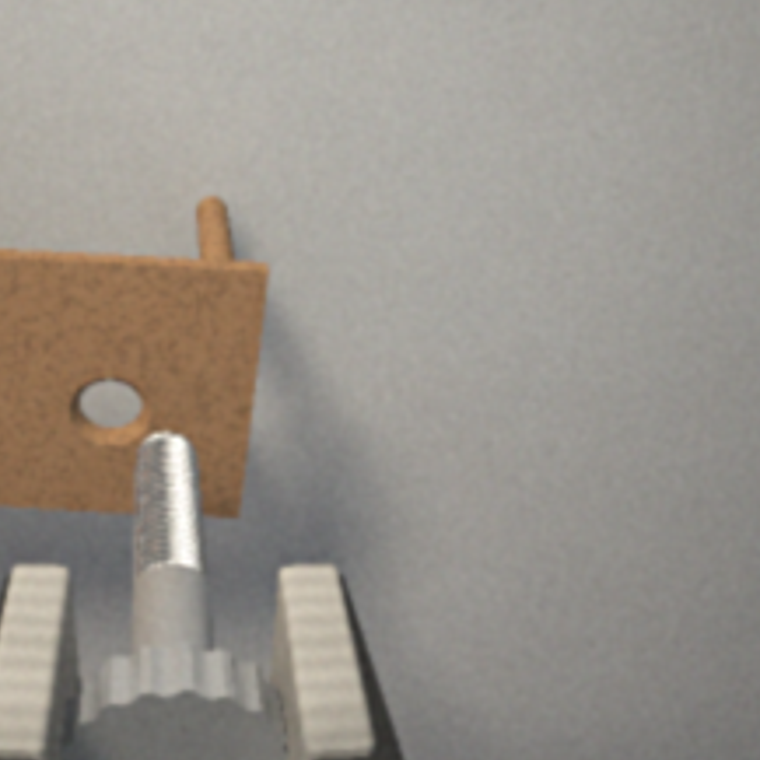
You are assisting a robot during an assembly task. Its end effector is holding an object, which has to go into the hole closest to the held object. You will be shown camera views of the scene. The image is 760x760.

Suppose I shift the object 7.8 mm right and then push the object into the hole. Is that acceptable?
No. That move goes the wrong way. Tilt the object's tail end 7° away from the camera, pivoting on its tip. Move the object 7.8 mm left. Then slide it straight in.
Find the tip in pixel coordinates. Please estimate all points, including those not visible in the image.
(166, 457)
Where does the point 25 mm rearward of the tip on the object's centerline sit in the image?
(170, 574)
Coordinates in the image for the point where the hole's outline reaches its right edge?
(141, 414)
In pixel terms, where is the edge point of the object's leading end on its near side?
(168, 431)
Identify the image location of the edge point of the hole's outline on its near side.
(110, 385)
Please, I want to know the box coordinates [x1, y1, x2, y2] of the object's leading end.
[136, 431, 196, 483]
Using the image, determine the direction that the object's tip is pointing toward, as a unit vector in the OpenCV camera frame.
[-0.02, -0.32, 0.95]
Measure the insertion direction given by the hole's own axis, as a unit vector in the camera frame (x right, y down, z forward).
[-0.01, -0.44, 0.90]
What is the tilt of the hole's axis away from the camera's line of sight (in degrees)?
34
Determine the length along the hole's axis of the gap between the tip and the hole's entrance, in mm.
10.4
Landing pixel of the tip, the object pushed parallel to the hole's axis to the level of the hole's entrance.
(166, 412)
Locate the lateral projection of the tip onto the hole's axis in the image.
(105, 457)
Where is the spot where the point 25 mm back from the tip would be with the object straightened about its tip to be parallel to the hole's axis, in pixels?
(166, 596)
